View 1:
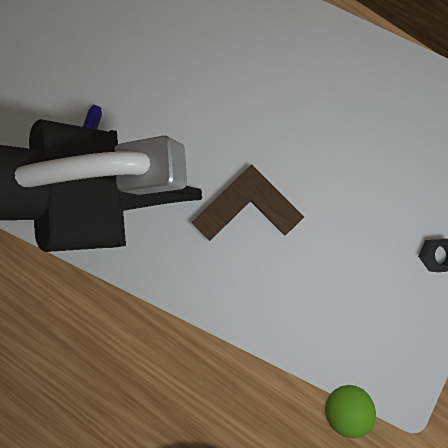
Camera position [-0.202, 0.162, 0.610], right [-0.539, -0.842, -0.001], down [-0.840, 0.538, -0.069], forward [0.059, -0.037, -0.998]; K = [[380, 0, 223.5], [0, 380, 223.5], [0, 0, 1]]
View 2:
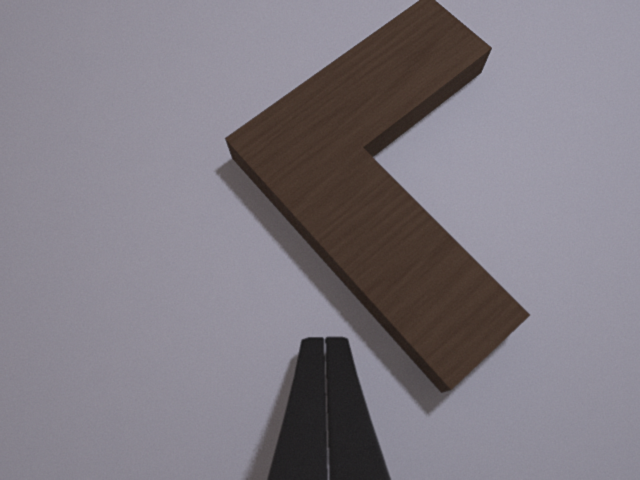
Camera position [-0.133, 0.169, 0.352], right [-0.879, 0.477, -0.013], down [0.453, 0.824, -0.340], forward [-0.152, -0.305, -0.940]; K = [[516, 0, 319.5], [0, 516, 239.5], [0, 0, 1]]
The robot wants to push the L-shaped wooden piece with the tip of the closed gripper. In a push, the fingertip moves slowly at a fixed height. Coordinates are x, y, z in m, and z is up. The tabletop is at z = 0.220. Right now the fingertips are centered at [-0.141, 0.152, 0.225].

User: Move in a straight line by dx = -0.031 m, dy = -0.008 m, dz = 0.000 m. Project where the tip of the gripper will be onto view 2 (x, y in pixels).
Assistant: [417, 259]

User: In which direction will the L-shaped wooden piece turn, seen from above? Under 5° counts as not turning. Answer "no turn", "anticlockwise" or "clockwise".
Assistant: anticlockwise
